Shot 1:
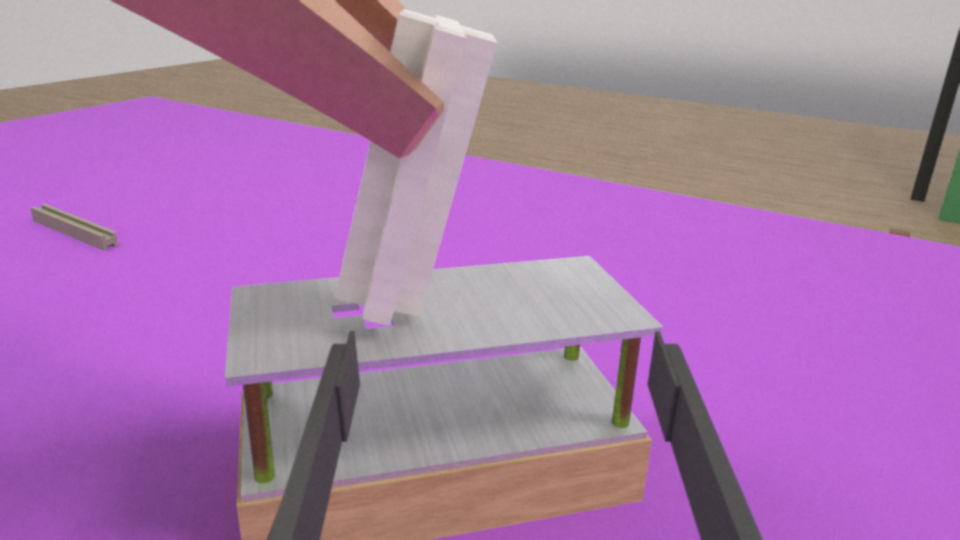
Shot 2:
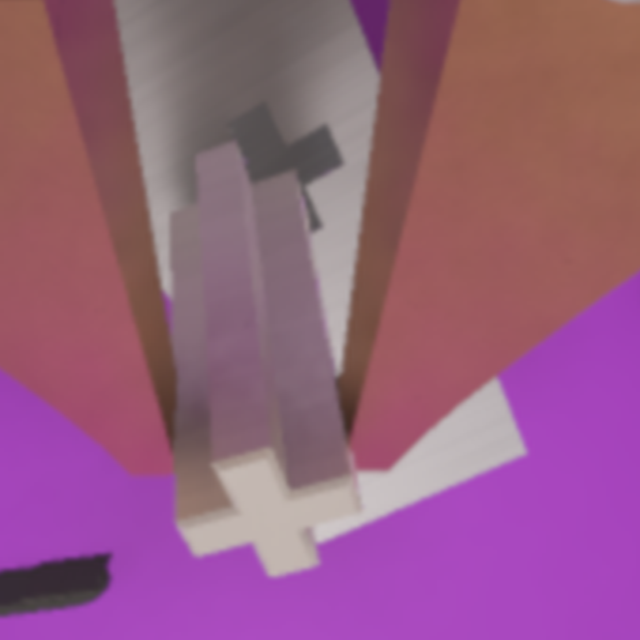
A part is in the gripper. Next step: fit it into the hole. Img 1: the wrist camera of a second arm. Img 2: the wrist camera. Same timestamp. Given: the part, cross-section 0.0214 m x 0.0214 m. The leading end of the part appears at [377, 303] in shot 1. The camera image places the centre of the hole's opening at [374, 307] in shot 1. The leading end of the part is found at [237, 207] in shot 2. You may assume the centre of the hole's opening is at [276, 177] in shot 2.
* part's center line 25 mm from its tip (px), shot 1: [400, 213]
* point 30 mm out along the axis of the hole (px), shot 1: [370, 199]
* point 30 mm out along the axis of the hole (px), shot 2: [281, 233]
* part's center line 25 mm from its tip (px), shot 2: [246, 297]
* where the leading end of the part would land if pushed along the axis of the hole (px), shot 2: [237, 199]
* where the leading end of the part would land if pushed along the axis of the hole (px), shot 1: [378, 320]

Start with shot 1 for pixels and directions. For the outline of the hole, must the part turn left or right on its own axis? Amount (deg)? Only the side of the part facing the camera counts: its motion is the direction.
right, 10°

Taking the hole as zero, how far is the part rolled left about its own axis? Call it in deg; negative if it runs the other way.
10

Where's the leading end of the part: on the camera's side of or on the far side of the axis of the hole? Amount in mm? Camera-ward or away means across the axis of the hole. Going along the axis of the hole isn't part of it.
camera's side, 7.3 mm

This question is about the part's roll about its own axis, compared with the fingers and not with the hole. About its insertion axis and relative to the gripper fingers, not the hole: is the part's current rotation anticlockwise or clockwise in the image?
anticlockwise

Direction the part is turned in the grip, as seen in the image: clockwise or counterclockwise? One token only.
counterclockwise

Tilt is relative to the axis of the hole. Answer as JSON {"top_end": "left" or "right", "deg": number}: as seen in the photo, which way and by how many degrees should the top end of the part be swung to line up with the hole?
{"top_end": "left", "deg": 14}

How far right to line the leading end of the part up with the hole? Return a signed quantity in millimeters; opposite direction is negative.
-0.8

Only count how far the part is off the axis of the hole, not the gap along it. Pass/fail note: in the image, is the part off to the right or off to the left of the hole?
Off to the right

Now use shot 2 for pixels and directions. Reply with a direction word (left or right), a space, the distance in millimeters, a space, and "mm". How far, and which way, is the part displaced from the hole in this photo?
left 6.6 mm

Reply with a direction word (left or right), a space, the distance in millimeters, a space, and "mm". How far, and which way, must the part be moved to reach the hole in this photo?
right 6.6 mm
